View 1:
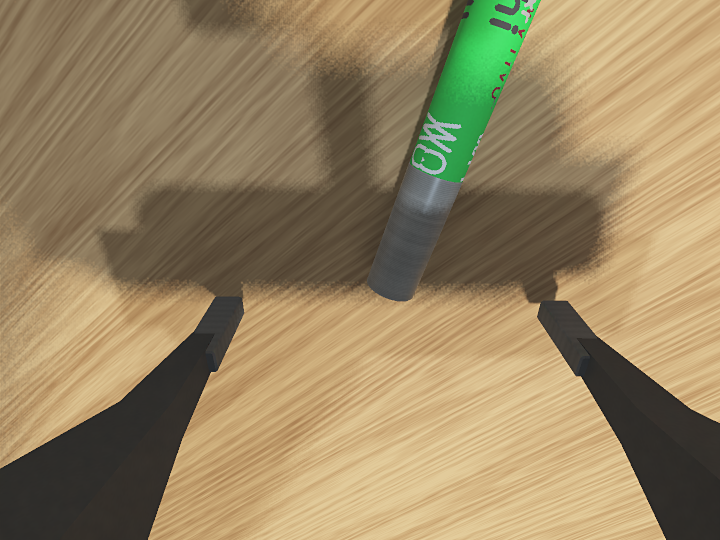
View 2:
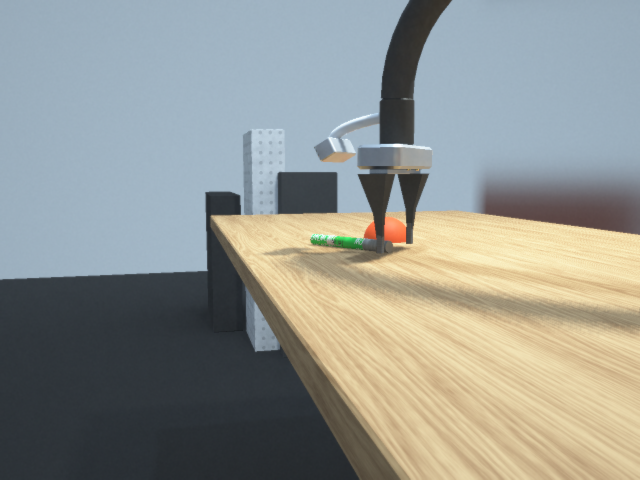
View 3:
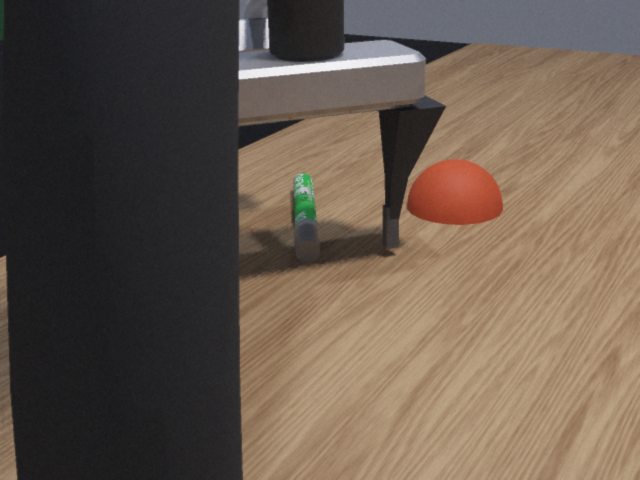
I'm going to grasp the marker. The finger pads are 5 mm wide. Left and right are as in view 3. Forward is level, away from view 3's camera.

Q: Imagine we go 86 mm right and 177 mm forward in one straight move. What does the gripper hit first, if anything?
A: The dome
